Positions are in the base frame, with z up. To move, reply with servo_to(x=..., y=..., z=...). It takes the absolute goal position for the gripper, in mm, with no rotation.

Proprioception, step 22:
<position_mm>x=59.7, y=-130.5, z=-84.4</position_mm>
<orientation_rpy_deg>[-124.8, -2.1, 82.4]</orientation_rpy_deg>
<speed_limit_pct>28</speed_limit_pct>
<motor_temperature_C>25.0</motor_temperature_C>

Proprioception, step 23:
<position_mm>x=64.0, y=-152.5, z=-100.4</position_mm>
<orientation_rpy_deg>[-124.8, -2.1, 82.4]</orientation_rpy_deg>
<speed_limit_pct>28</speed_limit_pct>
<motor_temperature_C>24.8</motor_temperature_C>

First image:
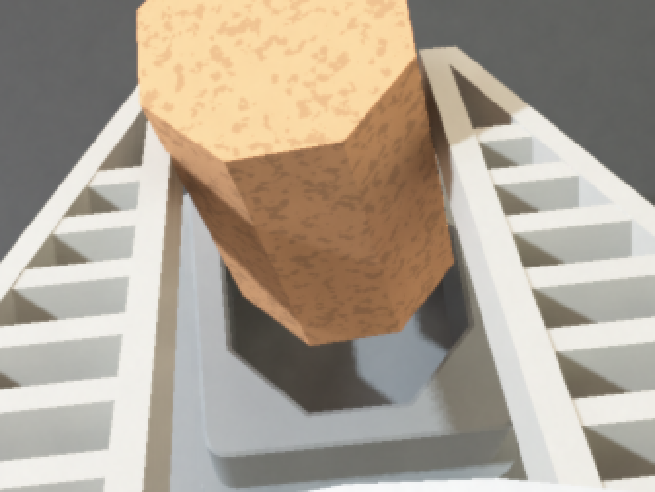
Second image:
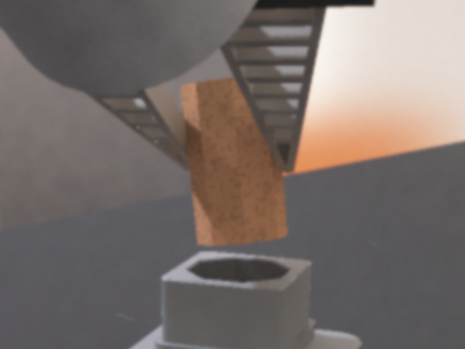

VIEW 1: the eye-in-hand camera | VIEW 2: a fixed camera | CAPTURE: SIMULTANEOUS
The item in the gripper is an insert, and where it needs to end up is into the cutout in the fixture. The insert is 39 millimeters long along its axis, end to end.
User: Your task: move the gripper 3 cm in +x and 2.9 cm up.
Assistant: servo_to(x=94.0, y=-152.5, z=-71.4)
